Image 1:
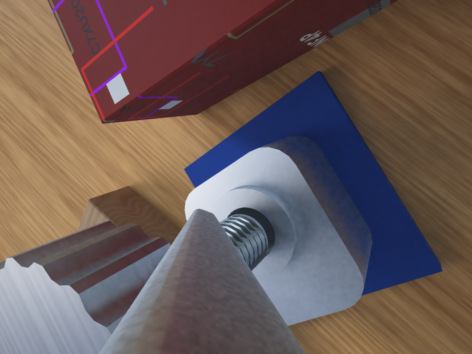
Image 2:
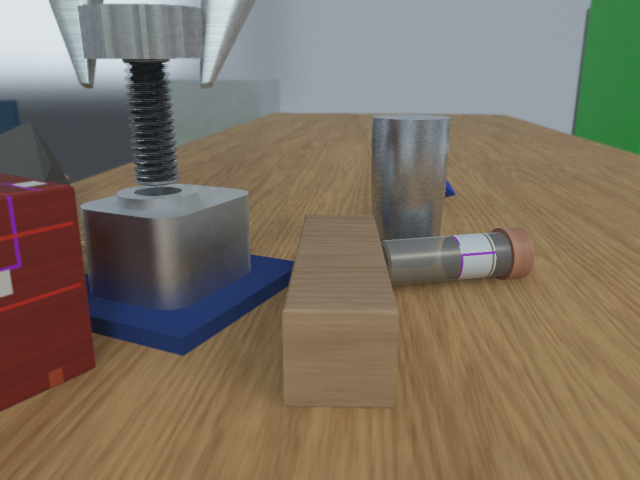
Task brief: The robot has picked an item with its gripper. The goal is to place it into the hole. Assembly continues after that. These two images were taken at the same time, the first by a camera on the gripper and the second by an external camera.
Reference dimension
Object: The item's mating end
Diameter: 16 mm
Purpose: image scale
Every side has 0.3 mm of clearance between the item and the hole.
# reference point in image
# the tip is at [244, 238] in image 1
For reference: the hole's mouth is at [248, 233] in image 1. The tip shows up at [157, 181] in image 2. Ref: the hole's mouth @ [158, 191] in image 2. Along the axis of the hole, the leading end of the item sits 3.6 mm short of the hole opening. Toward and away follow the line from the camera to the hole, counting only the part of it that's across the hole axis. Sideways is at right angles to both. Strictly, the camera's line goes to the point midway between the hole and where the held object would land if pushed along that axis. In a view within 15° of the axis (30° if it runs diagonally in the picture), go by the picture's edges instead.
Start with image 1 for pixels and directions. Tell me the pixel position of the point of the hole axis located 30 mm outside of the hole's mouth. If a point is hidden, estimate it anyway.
[192, 285]

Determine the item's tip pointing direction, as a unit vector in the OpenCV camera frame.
[0.48, -0.20, 0.85]

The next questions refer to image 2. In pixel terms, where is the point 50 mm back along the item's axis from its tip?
[143, 32]

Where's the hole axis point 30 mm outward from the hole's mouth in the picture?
[151, 105]

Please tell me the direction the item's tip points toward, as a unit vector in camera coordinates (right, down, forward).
[0.00, 0.95, 0.32]

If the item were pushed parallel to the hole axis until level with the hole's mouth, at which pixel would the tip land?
[158, 191]

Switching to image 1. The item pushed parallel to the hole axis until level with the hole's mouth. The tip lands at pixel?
[249, 234]

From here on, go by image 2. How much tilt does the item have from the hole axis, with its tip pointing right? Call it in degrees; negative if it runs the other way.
0.9

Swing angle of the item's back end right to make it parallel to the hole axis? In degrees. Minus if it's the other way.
0.9

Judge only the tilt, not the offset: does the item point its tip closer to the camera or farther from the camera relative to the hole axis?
farther

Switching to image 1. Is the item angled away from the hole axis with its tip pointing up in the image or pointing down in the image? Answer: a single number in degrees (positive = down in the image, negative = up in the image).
2.6
